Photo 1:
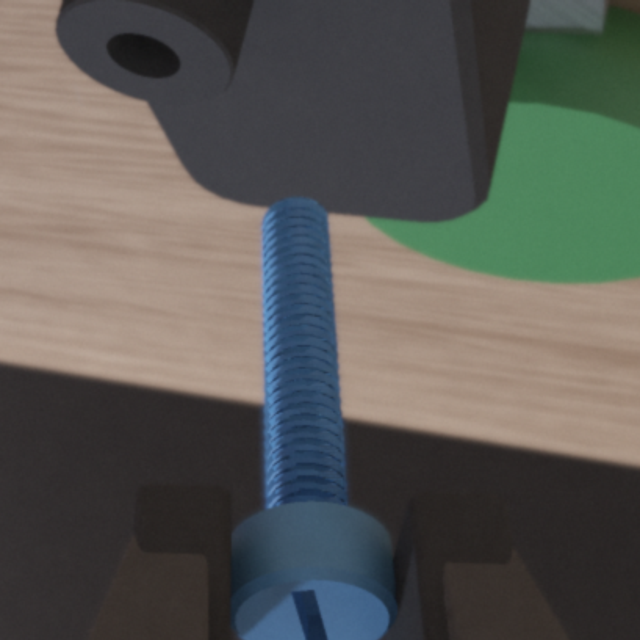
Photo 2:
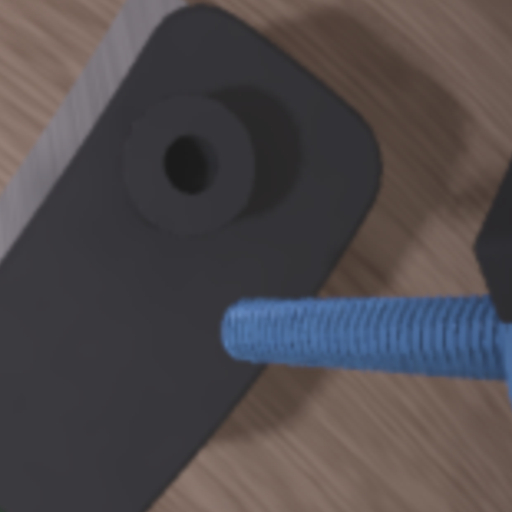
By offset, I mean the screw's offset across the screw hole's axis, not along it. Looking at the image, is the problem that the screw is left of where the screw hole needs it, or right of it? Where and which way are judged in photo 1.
It's right of it.
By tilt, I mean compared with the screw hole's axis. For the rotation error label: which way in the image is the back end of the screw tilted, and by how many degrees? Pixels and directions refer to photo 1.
Right, 9°
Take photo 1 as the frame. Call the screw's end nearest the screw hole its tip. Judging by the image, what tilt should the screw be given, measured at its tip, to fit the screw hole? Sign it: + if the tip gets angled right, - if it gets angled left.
9°
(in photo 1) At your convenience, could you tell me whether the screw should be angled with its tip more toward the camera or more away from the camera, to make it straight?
Toward
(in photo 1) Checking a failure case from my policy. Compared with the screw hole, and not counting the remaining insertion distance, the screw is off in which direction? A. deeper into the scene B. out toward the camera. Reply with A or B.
A
